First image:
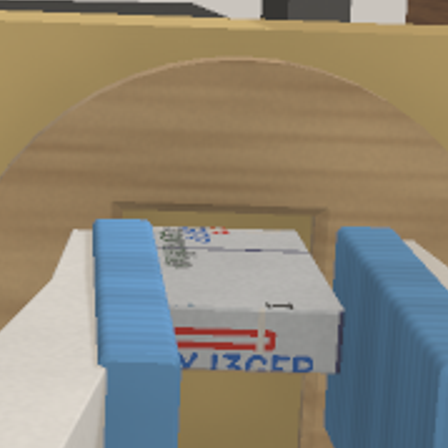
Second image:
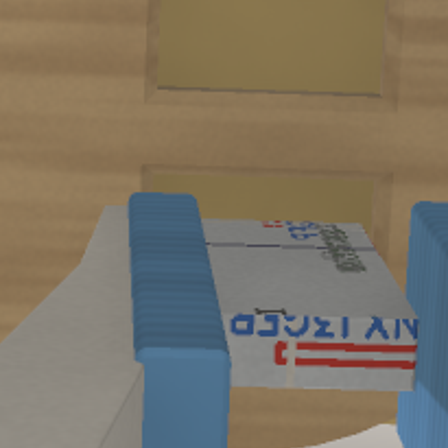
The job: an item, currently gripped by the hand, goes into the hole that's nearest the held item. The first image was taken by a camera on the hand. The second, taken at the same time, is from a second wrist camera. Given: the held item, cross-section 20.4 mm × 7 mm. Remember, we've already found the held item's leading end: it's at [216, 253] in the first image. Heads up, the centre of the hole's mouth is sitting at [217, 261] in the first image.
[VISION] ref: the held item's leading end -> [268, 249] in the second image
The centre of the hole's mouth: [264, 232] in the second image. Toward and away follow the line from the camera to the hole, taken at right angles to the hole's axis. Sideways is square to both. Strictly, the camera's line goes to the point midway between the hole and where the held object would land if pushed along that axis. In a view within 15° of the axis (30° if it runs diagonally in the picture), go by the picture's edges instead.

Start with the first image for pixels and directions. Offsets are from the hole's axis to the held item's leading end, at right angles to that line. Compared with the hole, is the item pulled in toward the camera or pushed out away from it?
Pulled in
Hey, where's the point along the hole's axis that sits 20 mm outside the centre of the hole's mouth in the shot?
[236, 312]
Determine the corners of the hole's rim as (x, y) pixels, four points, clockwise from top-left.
[122, 212], [317, 218], [311, 309], [119, 302]
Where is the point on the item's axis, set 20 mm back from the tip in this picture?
[234, 303]
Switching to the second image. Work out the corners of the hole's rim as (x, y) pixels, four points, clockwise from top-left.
[154, 176], [379, 184], [373, 288], [149, 281]
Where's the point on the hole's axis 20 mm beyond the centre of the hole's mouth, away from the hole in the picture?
[284, 290]
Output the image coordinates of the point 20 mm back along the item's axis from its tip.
[290, 310]
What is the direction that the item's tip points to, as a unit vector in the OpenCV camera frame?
[-0.01, -0.16, 0.99]
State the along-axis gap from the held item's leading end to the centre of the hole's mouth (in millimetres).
1.6
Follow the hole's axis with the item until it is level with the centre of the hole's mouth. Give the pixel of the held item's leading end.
[267, 245]
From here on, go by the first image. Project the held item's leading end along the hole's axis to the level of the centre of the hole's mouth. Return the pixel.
[215, 250]
